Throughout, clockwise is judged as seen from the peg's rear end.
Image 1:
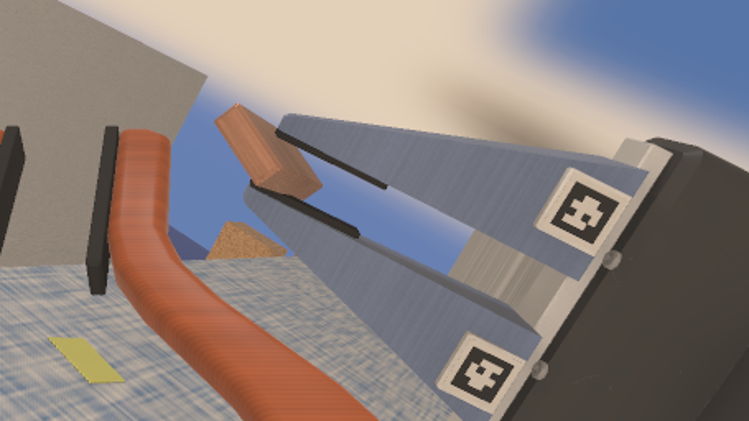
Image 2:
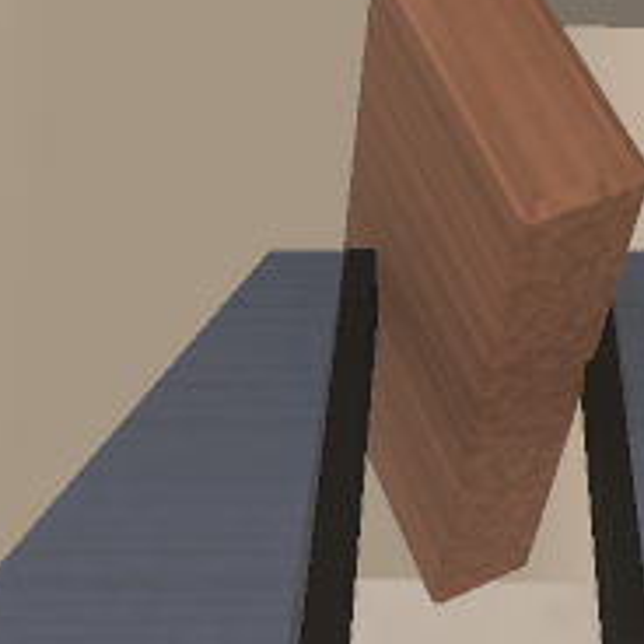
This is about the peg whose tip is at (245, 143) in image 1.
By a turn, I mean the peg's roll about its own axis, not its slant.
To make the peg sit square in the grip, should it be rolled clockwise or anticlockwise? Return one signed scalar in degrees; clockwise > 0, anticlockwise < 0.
+26
